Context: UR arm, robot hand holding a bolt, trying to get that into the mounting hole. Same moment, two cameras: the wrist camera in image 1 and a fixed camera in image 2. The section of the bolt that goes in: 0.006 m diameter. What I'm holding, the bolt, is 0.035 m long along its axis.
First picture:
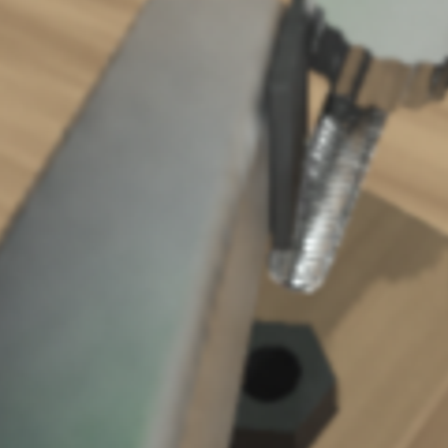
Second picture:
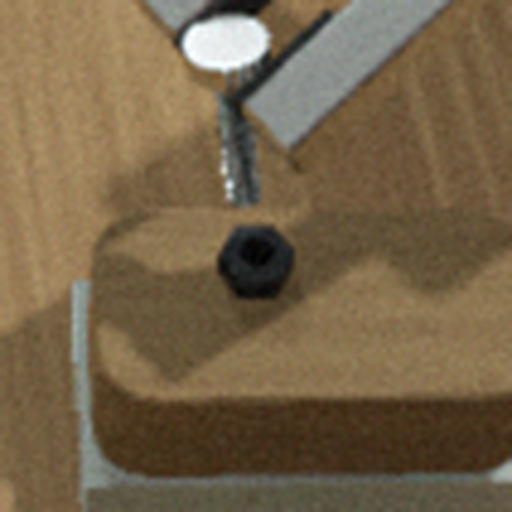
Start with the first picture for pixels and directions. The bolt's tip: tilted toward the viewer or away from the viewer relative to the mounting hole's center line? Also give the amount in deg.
Away, 3°

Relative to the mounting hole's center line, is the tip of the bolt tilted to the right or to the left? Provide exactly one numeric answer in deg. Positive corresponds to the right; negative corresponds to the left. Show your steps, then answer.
Tip at (295,267)
30 mm back along its center line: (379,46)
If it were straight, that would be at (282,32)
The difference has a component of 95.0 px to the right
At about 11.88 px/mm, that's 95.0 / 11.88 = 8.0 mm
Its back end leans asin(8.0 / 30) = 15° that way, so its tip points to the left
So: -15

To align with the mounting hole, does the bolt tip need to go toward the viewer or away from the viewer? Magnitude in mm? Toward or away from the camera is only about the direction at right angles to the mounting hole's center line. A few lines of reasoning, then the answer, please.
The first picture: tip at (295,267), mounting hole at (269,373)
The second picture: tip at (245,198), mounting hole at (256,252)
Let g be the gap along the axis, d the offset away from the first picture's camera, and s the offset to the right in the first picture
s ≈ 3.2 mm
In the first picture it looks 8.9 mm out along the axis: 0.56 g + 0.83 d - 0.02 s = 8.9
In the second picture it looks 9.1 mm out along the axis: 0.57 g - 0.65 d + 0.5 s = 9.1
Solving: g = 14.4 mm, d = 1.1 mm
So: Toward, 1.1 mm
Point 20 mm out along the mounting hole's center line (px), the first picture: (259,240)
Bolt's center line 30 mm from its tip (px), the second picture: (229,66)
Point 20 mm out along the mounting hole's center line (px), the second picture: (265,187)
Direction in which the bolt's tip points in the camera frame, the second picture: [0.13, 0.84, 0.52]
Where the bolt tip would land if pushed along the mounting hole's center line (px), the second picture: (239,245)
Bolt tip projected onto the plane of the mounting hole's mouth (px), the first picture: (301,360)
